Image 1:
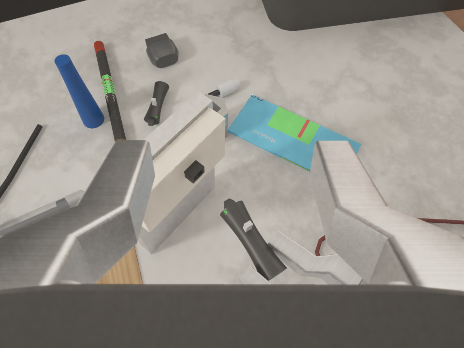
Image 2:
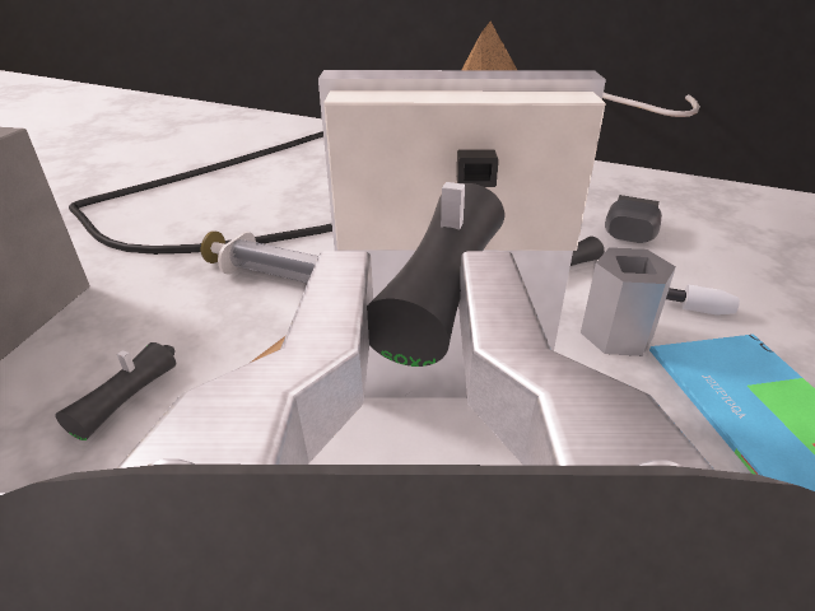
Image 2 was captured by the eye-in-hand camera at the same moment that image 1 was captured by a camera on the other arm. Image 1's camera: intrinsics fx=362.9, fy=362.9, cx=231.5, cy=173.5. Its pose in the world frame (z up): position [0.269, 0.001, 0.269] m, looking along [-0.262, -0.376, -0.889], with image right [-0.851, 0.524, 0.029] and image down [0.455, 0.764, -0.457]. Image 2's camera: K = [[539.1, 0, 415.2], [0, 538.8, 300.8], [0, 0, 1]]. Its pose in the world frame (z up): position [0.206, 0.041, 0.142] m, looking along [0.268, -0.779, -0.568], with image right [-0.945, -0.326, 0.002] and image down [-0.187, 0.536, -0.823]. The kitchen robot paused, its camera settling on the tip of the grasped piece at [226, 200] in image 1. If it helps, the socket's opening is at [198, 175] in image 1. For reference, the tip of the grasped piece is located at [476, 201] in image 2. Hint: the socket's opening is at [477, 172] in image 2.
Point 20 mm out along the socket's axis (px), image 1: [227, 196]
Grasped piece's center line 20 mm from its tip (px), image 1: [247, 233]
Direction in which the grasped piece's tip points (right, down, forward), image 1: [-0.53, -0.78, 0.34]
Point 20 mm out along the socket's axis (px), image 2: [486, 207]
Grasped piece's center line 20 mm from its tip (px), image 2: [449, 249]
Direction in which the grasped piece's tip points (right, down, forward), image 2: [0.32, -0.57, 0.76]
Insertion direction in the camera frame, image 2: [0.00, -0.57, 0.82]
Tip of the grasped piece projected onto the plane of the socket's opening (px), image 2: [467, 164]
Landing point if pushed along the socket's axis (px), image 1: [195, 176]
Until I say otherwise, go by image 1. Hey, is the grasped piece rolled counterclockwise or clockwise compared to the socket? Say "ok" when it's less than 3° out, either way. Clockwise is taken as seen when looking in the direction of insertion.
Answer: ok
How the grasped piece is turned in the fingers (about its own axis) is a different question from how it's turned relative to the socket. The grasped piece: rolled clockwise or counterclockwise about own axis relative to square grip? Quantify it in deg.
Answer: 0°
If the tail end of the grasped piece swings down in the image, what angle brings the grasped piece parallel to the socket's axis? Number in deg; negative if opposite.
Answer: -18
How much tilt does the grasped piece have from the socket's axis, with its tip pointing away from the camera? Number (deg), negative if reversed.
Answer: 4
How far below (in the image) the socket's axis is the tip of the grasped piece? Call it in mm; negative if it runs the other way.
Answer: 1.7
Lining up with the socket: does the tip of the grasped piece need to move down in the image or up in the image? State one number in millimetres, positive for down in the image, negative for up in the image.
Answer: -1.7
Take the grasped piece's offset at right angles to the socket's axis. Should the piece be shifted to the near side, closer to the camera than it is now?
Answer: No
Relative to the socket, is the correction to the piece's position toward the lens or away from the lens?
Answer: Away from the lens
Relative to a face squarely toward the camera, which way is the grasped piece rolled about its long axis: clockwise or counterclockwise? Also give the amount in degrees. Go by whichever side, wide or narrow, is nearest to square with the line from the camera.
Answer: Unclear from this view: probably between 25° clockwise and 16° counterclockwise. A closer look or another angle would help.
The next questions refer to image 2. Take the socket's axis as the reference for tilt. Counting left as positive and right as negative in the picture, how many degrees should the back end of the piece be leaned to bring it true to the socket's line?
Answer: -19°
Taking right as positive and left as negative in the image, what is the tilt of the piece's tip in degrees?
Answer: 19°
